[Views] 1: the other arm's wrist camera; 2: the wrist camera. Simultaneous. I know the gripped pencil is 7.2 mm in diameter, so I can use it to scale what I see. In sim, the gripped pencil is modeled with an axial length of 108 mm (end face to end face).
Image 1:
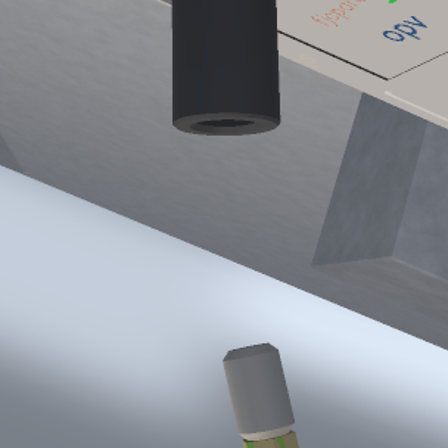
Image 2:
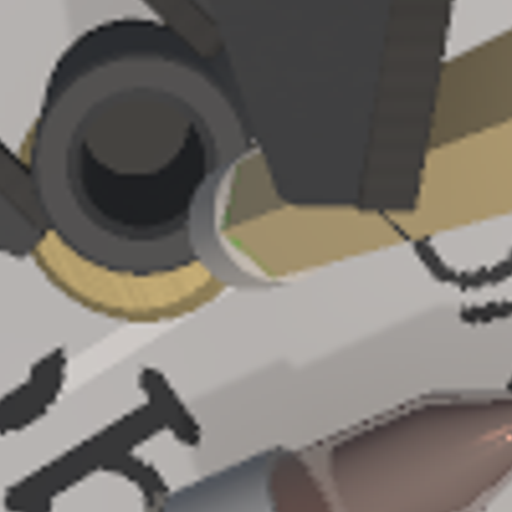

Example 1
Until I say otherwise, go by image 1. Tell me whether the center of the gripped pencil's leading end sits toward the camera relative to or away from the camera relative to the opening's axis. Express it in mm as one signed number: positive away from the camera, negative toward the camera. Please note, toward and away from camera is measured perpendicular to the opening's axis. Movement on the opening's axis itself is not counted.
5.3

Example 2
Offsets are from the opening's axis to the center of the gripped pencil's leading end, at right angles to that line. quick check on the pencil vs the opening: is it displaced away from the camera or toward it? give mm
away from the camera, 5.3 mm

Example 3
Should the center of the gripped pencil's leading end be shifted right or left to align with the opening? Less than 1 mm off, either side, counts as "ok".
left

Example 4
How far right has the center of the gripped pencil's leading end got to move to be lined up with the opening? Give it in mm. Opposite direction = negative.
-2.2
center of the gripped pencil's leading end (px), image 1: [248, 347]
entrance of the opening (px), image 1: [226, 126]
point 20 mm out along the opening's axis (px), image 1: [229, 285]
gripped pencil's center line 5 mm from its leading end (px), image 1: [257, 387]
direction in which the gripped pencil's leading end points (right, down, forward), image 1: [-0.19, -0.94, 0.28]
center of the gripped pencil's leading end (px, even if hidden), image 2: [250, 225]
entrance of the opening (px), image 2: [142, 164]
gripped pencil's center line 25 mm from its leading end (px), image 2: [341, 190]
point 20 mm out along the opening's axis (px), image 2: [146, 190]
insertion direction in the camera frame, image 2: [0.00, -0.21, 0.98]
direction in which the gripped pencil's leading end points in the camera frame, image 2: [-0.13, -0.05, 0.99]
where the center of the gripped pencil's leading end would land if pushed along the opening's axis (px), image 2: [231, 184]
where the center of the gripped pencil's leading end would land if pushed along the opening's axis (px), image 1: [243, 133]
